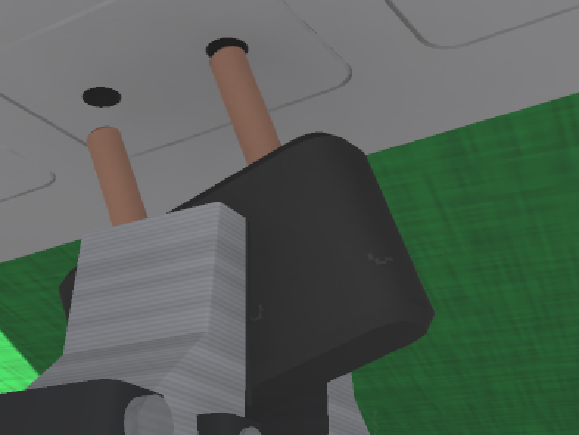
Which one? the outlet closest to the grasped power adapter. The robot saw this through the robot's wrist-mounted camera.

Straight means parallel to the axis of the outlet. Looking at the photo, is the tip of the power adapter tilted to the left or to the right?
To the left.
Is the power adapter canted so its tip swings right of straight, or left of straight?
Left
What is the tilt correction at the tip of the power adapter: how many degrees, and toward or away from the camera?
2° toward the camera
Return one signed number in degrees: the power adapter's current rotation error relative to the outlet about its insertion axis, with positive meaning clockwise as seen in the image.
2
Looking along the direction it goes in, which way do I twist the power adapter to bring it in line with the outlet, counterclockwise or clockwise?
Twist it 2° counterclockwise.
